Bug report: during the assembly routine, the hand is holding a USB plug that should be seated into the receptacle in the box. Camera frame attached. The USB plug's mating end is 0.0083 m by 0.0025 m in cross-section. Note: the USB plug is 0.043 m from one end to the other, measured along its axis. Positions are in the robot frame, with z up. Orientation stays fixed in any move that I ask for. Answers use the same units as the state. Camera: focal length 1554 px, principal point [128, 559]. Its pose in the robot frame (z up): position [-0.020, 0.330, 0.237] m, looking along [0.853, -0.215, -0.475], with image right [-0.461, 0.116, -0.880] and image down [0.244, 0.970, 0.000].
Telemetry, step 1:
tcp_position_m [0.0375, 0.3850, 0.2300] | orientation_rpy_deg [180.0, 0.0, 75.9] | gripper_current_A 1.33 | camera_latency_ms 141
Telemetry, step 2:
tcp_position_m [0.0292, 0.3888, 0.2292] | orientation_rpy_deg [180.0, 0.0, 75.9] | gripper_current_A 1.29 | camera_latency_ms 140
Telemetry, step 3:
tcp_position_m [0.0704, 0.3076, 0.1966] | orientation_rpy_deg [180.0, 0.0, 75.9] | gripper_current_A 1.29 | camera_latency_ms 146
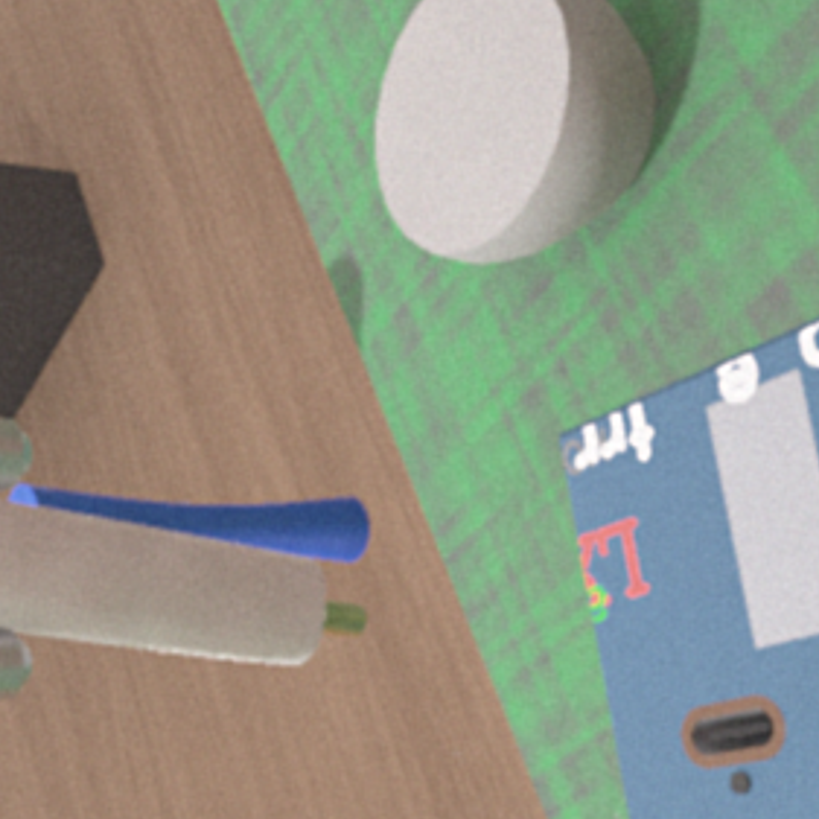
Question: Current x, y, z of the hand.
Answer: [0.0704, 0.3076, 0.1966]

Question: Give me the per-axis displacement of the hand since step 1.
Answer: [0.0329, -0.0774, -0.0334]

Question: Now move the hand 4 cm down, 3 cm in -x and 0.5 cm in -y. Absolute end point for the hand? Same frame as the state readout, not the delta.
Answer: [0.0404, 0.3026, 0.1566]
